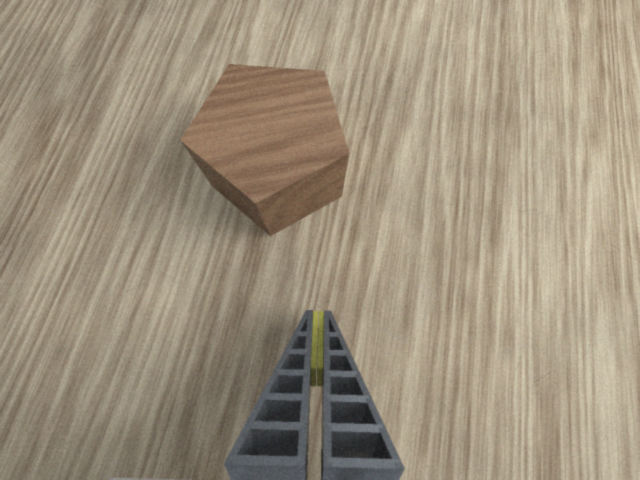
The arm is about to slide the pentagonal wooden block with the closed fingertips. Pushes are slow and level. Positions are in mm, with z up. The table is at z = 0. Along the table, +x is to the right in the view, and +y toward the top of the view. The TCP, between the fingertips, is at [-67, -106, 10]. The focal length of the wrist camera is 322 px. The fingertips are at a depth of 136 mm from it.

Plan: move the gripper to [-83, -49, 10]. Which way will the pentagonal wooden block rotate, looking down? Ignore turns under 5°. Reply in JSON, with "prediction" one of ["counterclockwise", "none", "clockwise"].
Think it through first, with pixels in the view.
The push goes from [318, 320] to [286, 198].
In the view, it goes mostly up.
The center of mass is at [274, 151]. Projected to the push's height, it's at [276, 162].
The push's line passes through the center of mass.
Pushing up, through the center of mass, slides it with almost no turn.
Answer: {"prediction": "none"}

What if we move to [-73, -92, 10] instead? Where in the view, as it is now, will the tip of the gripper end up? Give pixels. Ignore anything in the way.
[306, 287]

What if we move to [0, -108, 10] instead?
[476, 327]
